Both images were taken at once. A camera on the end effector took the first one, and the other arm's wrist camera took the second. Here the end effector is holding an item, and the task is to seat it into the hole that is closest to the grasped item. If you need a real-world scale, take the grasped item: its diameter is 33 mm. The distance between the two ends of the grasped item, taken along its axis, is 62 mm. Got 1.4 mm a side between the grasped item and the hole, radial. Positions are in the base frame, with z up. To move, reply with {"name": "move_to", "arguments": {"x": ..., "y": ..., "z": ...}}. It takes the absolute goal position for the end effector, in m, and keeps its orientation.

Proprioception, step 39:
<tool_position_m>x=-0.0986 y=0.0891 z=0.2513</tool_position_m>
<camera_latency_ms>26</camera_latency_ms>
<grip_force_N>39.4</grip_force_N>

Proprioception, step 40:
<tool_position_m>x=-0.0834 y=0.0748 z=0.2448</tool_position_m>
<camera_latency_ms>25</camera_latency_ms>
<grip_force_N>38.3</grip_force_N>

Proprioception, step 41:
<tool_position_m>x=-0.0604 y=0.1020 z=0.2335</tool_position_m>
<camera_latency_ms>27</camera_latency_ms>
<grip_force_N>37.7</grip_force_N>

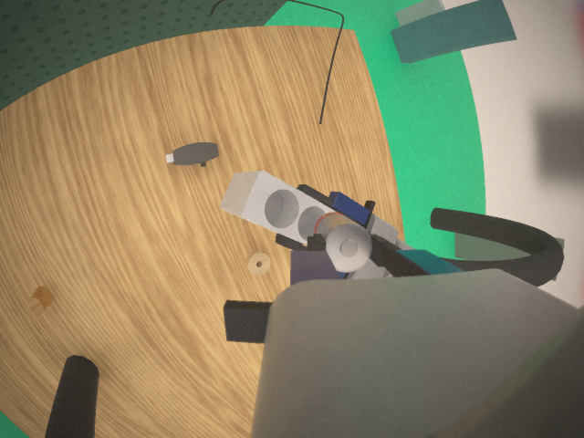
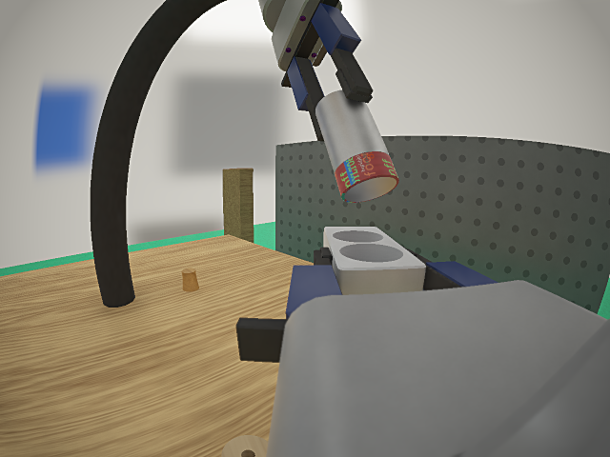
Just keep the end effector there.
{"name": "move_to", "arguments": {"x": -0.0604, "y": 0.1020, "z": 0.2335}}
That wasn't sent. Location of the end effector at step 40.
x=-0.0834 y=0.0748 z=0.2448
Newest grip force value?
37.7 N
